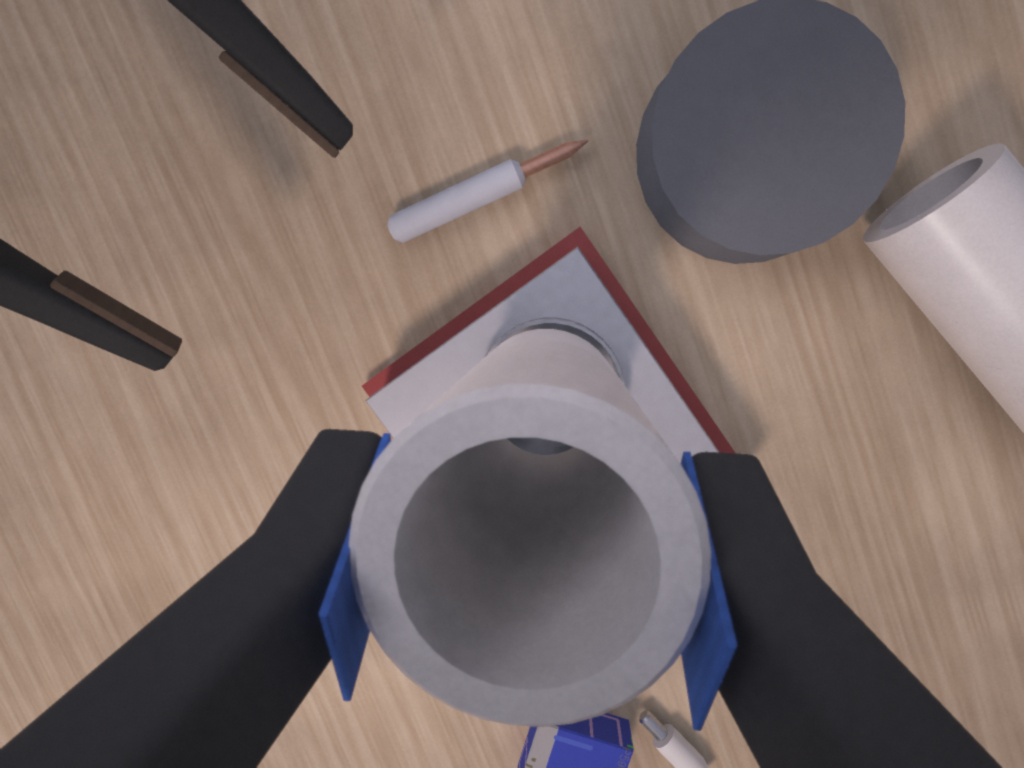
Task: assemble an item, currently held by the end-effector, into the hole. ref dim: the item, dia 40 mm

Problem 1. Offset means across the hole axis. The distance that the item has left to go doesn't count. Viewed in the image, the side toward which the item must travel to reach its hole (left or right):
Right
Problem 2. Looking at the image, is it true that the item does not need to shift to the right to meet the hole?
No
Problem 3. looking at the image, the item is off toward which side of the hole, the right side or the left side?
the left side
